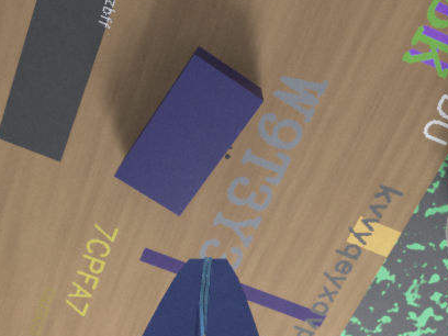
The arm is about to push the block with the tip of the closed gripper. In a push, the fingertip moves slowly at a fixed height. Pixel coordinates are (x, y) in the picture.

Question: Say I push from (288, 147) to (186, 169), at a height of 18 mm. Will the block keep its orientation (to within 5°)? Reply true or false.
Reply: false
